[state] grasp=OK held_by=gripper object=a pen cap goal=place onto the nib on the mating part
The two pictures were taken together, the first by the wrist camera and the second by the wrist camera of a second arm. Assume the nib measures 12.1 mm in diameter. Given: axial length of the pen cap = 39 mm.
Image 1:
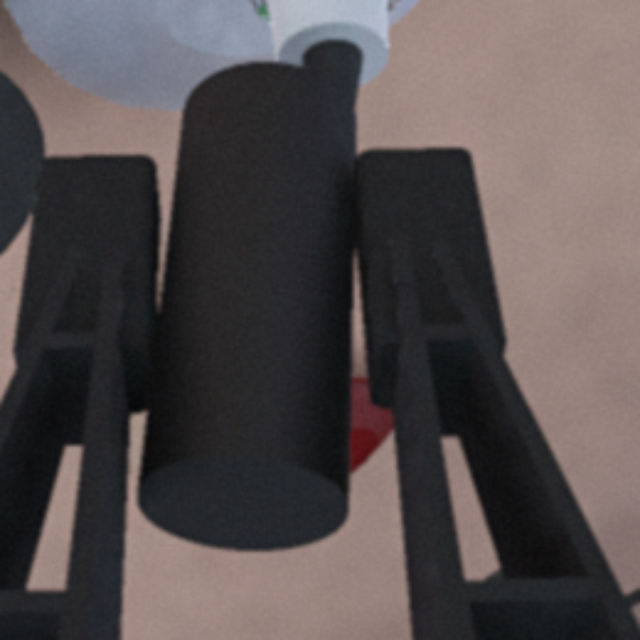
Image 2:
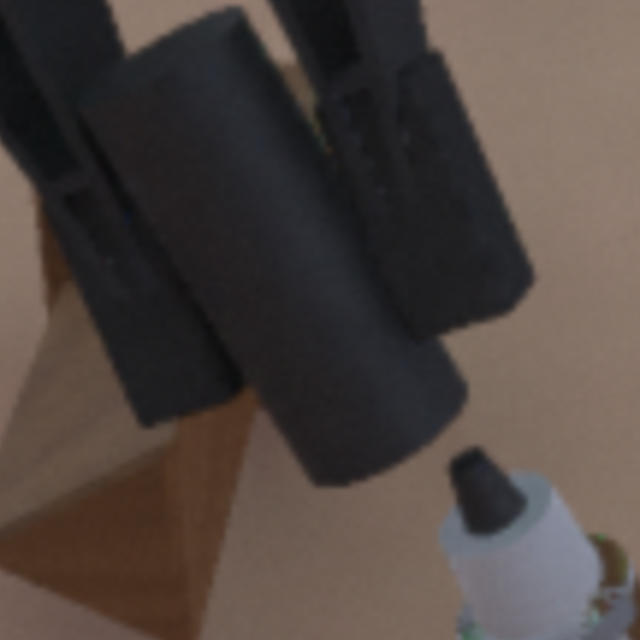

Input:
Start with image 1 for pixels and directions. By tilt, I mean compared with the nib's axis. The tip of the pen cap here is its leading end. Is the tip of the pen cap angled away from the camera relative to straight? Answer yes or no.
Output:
yes

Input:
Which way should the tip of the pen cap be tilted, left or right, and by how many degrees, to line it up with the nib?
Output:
Left, 5 degrees

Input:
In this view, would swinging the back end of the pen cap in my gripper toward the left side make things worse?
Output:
Yes

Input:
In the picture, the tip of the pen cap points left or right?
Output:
right

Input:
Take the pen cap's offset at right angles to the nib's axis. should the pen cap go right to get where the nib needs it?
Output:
yes

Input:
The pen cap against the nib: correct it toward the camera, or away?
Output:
away
